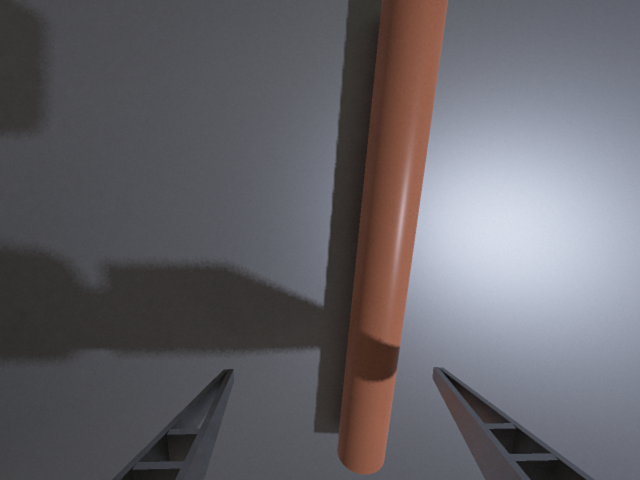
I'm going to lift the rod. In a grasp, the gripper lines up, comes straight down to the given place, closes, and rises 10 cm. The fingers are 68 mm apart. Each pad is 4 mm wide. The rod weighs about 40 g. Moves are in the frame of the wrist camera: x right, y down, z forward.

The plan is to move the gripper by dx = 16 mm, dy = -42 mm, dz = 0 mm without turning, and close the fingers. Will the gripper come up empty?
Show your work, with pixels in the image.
Open fingertips: (281, 250) and (479, 252)
Their height above the table: 10 mm
Way in: clear.
The fingers overlap it by 8 mm from their tips.
Width at the pads: 18 mm
Once gripped, the pads press on it about 5° from head-on.
Weight: about 40 g
Center of mass: (383, 260), 4 mm horizontally from the middle of where it's gripped
The pads can hold that.
Answer: No

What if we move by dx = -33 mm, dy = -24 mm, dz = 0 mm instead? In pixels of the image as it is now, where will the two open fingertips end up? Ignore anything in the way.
(135, 304) and (337, 304)

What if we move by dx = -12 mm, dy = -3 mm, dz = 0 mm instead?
(198, 365) and (398, 363)

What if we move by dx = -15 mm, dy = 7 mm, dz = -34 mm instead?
(128, 469) and (422, 462)
